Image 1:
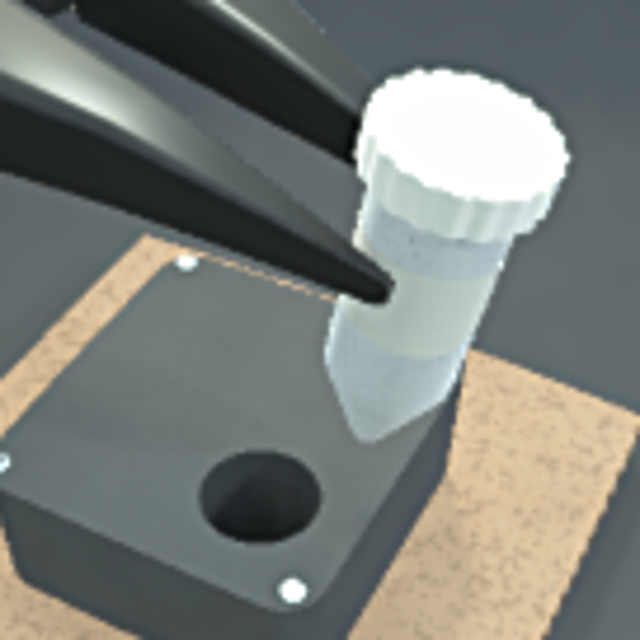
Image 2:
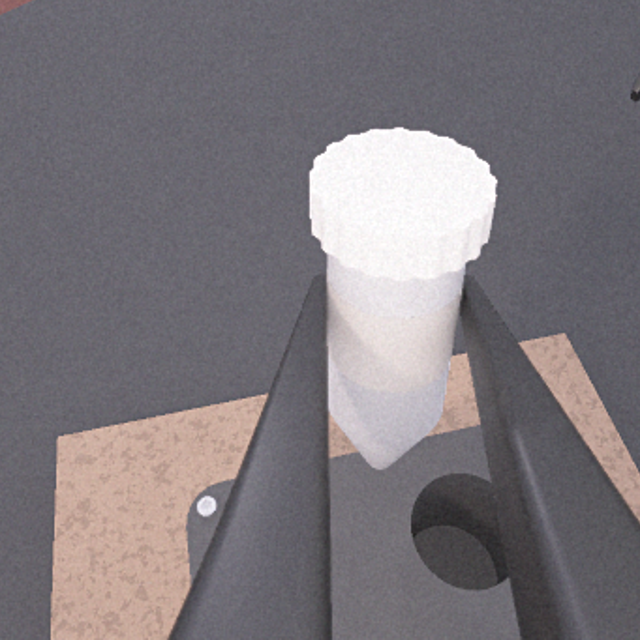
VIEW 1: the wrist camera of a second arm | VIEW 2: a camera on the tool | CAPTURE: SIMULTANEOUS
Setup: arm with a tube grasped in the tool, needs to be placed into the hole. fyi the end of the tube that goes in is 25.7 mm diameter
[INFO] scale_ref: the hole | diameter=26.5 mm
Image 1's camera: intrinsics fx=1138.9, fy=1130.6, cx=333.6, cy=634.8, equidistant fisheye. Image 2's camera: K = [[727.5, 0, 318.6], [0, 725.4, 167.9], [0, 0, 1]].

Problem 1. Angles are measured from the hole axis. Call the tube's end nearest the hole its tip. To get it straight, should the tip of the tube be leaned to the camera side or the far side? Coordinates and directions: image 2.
Lean it 9° to the far side.
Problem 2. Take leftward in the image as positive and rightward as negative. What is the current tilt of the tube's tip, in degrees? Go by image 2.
-3°
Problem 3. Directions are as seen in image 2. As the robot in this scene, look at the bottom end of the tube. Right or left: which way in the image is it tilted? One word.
right
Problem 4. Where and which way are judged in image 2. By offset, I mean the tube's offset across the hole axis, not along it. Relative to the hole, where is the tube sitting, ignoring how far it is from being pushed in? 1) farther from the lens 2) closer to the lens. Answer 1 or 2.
1
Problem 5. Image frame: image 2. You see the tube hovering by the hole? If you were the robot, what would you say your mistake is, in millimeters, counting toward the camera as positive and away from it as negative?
-4.6 mm
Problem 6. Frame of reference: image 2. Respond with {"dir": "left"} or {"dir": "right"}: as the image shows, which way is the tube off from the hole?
{"dir": "left"}
